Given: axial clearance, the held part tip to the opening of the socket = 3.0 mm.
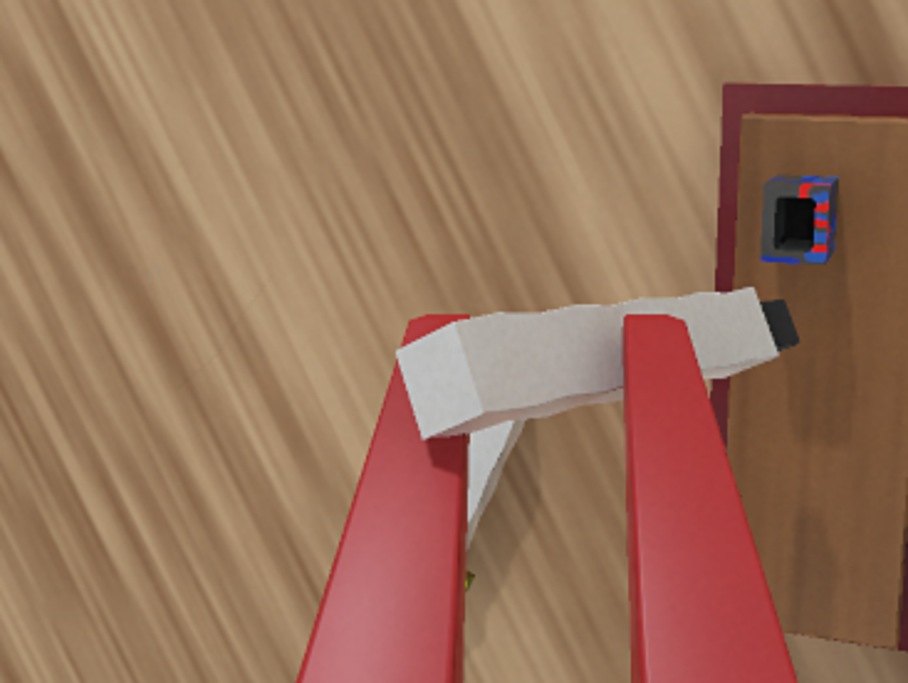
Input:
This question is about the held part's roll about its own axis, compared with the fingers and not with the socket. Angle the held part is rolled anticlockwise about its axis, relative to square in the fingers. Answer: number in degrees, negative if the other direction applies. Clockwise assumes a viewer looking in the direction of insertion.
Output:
23
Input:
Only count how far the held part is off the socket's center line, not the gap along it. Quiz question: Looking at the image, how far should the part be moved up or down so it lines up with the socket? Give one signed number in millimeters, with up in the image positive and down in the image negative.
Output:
+12.3 mm
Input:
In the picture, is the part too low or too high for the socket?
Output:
It's too low in the picture.
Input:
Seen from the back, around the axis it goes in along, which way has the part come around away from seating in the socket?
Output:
Counterclockwise
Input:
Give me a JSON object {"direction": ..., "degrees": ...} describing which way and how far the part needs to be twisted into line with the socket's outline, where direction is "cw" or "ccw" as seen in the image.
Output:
{"direction": "cw", "degrees": 27}
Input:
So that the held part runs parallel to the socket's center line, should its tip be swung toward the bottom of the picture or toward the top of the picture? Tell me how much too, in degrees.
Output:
Up, 5 degrees
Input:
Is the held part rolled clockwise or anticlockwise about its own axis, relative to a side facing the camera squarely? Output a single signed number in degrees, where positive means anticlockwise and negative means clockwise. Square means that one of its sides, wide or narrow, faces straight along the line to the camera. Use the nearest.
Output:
12
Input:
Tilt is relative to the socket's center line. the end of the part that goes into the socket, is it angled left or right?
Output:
right
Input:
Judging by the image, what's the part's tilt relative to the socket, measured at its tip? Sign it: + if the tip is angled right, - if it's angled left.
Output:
19°
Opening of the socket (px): (794, 224)
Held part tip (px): (779, 326)
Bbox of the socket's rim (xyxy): [773, 196, 816, 252]
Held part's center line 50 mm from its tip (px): (527, 367)
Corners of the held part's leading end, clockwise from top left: (757, 309), (785, 298), (801, 342), (773, 354)
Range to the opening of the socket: 15.2 cm
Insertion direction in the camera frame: [0.31, -0.18, 0.93]
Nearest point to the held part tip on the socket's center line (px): (791, 227)
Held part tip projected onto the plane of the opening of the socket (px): (782, 321)
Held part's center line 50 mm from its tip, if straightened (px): (701, 444)
